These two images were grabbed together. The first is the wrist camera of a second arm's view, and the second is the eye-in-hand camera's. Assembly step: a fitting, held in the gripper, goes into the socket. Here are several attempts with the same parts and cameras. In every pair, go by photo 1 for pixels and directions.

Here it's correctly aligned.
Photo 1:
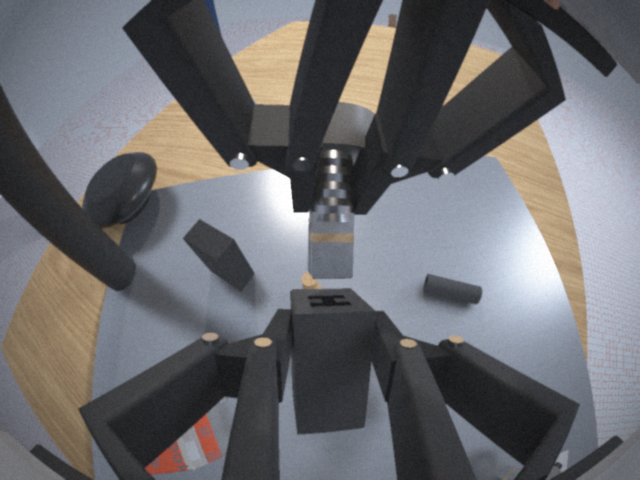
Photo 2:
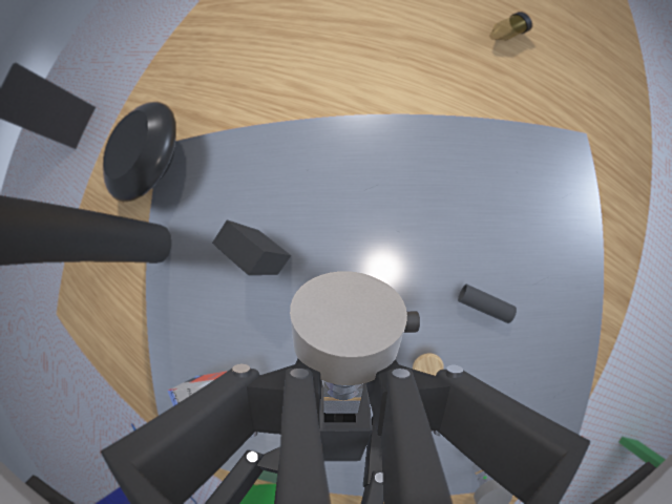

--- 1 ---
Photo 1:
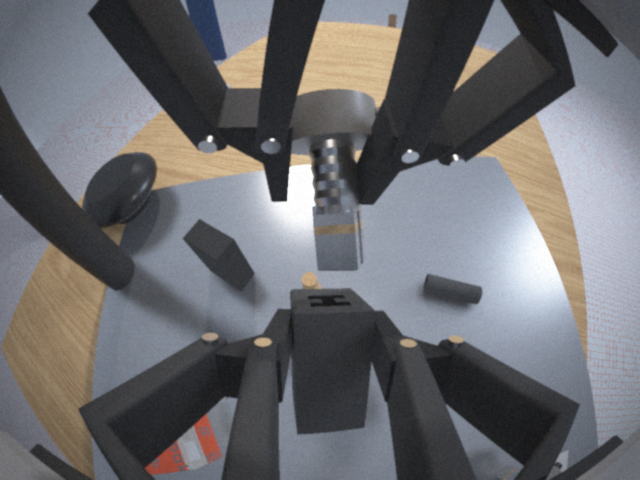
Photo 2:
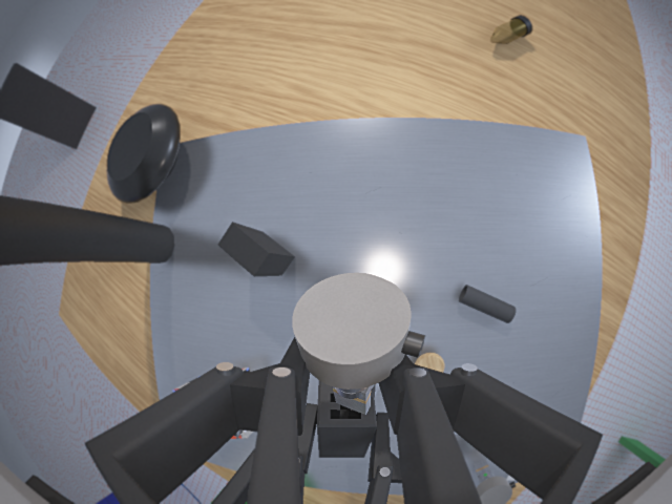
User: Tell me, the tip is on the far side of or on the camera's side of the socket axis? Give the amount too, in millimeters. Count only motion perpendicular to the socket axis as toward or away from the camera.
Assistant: camera's side, 1 mm
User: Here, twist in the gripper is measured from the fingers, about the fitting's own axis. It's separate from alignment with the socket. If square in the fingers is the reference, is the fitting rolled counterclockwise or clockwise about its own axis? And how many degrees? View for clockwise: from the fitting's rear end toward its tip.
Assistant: clockwise, 27.5°
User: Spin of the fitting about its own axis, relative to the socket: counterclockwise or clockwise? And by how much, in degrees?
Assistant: clockwise, 27.7°
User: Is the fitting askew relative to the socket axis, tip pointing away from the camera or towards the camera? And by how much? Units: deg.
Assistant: away, 4.4°
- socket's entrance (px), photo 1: (328, 300)
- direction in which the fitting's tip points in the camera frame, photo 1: [0.09, 0.99, 0.12]

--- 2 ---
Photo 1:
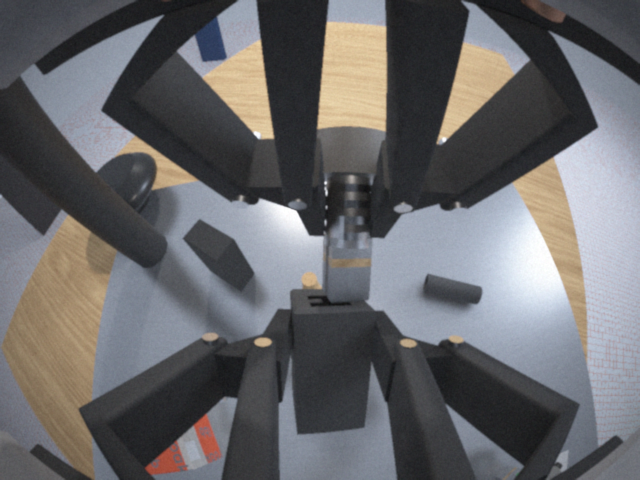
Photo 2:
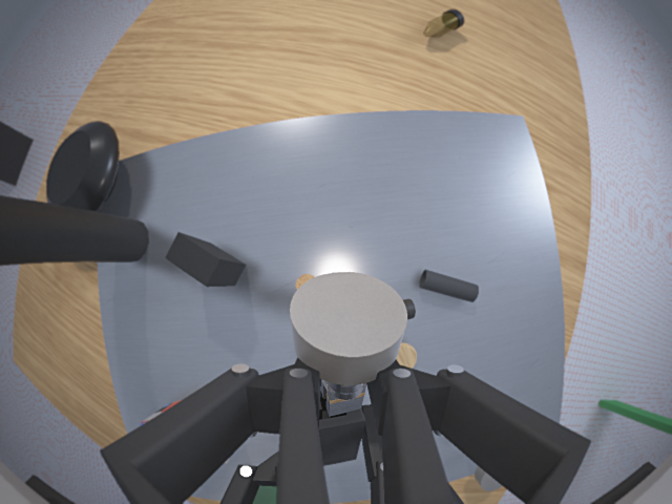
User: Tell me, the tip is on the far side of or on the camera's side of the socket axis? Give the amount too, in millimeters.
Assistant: far side, 1 mm
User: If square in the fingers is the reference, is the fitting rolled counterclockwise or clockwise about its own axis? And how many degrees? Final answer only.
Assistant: counterclockwise, 16.1°
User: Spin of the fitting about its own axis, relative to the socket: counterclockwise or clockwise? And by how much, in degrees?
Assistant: counterclockwise, 3.4°
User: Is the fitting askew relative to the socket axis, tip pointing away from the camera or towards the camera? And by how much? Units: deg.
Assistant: away, 3.3°
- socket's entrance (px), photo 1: (328, 300)
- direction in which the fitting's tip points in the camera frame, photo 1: [-0.02, 0.99, 0.11]

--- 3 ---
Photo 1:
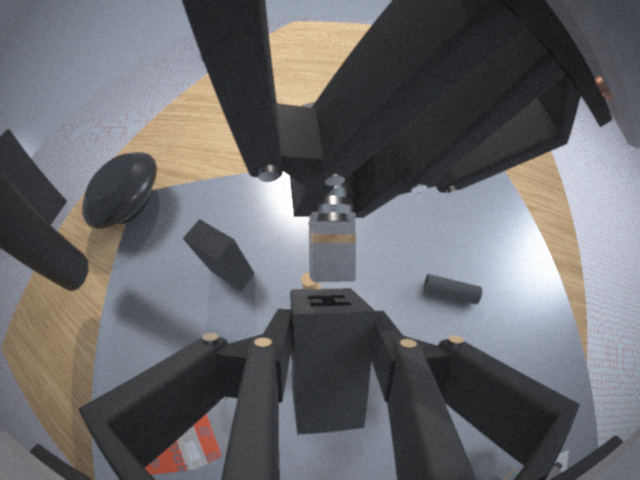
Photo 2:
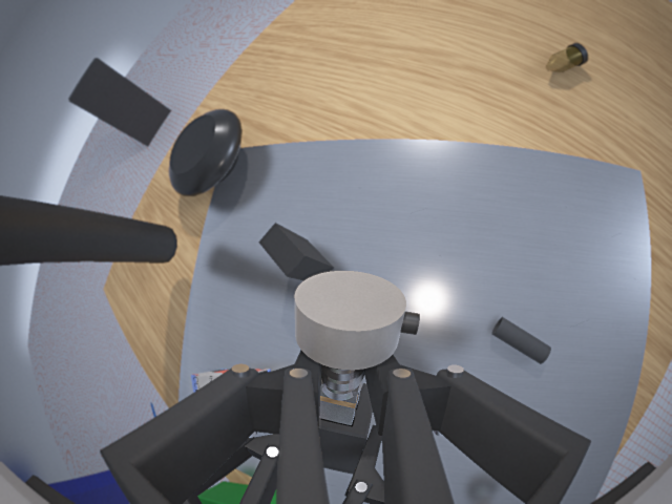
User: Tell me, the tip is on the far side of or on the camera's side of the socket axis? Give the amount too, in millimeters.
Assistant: camera's side, 5 mm
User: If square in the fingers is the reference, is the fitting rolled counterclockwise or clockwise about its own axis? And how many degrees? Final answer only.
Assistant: clockwise, 15.4°
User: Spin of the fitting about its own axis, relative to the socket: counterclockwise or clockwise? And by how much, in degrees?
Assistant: clockwise, 1.3°
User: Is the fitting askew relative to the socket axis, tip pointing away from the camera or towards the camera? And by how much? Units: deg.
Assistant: towards, 5.8°
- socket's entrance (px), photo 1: (328, 300)
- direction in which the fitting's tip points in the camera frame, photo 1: [0.01, 1.00, -0.05]

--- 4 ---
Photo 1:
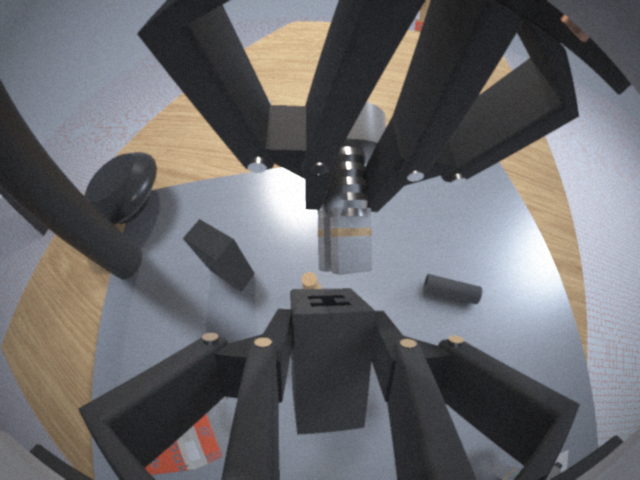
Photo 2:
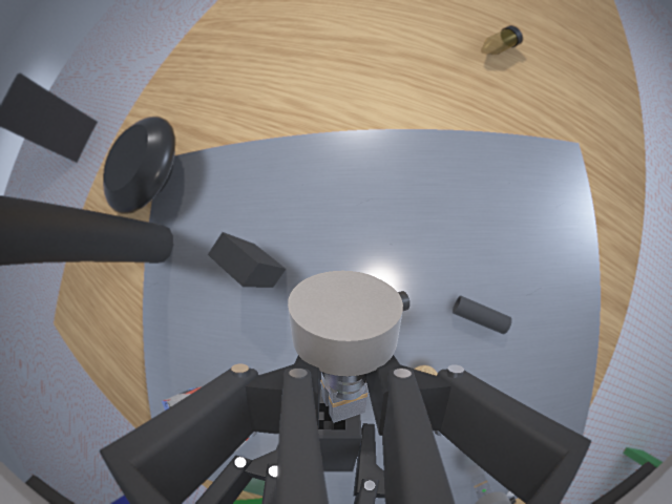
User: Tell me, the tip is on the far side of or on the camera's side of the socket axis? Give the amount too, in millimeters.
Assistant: far side, 1 mm
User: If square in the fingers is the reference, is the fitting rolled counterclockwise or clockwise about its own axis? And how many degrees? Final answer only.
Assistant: counterclockwise, 20.1°
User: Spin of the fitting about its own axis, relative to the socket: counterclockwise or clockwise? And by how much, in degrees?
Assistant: counterclockwise, 20.1°
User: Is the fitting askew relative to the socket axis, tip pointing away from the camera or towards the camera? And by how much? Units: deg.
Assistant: towards, 2.3°
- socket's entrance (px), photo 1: (328, 300)
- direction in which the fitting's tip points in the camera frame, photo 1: [0.02, 1.00, 0.01]
